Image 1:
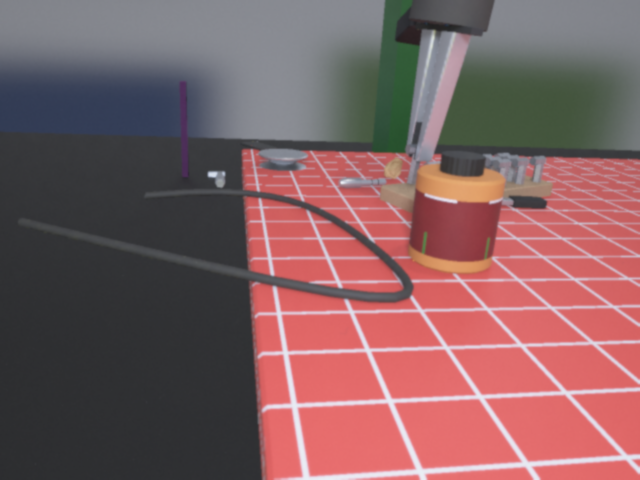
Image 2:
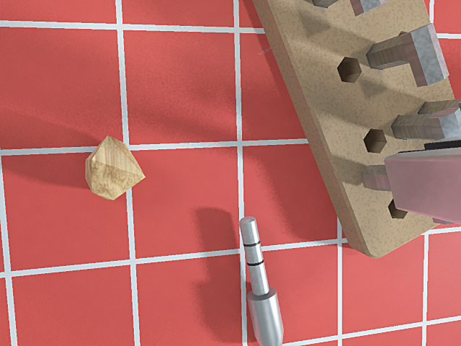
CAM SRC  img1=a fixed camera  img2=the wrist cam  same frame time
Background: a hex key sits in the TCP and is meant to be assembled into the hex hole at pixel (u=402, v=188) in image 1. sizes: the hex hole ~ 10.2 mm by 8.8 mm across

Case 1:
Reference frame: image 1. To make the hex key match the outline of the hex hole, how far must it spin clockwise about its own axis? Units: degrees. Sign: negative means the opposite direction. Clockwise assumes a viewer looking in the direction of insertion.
-9
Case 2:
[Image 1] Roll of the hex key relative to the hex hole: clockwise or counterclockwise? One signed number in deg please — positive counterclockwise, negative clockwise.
-9
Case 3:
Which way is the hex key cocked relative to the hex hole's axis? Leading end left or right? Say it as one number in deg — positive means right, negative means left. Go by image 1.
-6
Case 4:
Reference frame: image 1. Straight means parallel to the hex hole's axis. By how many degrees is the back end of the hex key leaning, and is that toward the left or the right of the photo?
6°, toward the right.
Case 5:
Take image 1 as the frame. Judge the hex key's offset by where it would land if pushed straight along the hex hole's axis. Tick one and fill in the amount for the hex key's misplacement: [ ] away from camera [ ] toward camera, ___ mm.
Away from camera, 16.7 mm
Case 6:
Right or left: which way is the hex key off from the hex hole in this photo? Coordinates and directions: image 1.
It's off to the right.
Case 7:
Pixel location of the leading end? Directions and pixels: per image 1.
[411, 183]
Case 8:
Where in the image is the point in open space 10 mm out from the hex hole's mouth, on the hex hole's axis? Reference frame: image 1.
[403, 178]
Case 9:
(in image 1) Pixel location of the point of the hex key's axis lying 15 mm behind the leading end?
[414, 169]
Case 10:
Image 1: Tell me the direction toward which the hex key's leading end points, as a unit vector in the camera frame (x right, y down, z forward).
[-0.15, 0.93, 0.35]
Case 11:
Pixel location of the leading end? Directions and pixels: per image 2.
[370, 177]
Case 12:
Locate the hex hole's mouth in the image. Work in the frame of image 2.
[399, 207]
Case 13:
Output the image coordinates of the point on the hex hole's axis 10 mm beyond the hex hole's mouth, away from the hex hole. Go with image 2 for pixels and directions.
[416, 212]
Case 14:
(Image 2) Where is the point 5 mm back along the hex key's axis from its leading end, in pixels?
[379, 177]
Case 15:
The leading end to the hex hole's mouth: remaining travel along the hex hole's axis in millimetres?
1.9 mm
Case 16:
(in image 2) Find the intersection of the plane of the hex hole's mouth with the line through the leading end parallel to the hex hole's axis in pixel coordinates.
[368, 177]
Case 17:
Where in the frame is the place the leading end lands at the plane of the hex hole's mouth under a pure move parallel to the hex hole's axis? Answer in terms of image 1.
[410, 185]
